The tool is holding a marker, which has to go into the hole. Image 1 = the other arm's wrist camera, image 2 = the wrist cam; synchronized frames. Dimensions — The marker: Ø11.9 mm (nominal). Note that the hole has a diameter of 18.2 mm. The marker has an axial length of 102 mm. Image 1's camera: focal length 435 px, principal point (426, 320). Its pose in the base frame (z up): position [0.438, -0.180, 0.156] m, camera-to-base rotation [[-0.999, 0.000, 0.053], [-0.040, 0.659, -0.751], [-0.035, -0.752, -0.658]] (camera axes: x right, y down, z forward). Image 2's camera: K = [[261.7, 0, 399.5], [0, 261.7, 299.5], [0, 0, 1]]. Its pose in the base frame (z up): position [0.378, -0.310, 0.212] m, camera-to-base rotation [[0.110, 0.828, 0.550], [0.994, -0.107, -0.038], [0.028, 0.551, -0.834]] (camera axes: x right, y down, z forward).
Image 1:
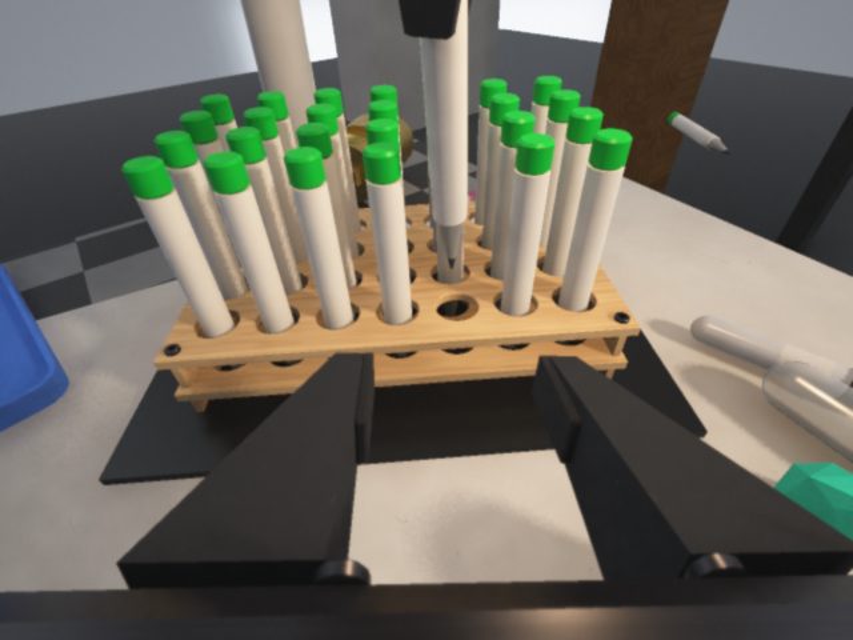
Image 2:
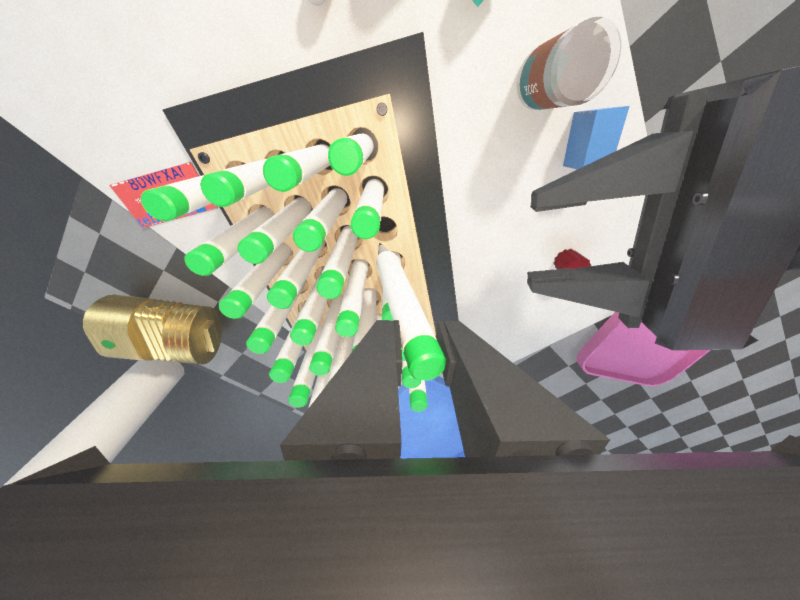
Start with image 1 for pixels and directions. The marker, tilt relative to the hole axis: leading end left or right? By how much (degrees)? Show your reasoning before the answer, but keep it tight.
Leading end at (451, 267)
50 mm back along its center line: (447, 151)
If it were straight, that would be at (452, 138)
The difference has a component of 4.5 px left
At about 3.18 px/mm, that's 4.5 / 3.18 = 1.4 mm
Its rear end leans asin(1.4 / 50) = 2° that way, so its leading end points right
So: Right, 2°

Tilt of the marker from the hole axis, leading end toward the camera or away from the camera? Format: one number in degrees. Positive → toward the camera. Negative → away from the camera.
-10

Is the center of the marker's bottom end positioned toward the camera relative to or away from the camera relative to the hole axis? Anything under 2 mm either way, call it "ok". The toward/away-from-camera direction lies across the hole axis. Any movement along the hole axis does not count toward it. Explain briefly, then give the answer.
Image 1: leading end at (451, 267), hole at (456, 306)
Image 2: leading end at (379, 243), hole at (383, 230)
Let g be the gap along the axis, d the offset away from image 1's camera, and s the offset to the right in image 1
s ≈ -2.2 mm
In image 1 it looks 15.2 mm out along the axis: 0.77 g + 0.63 d = 15.2
In image 2 it looks -2.0 mm across the axis (right is positive): -0.98 d - 0.2 s = -2.0
Solving: g = 17.7 mm, d = 2.5 mm
So: Away
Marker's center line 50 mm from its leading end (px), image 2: (395, 283)
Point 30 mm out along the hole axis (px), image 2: (382, 247)
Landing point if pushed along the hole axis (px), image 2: (380, 233)
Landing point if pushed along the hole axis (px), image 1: (451, 302)
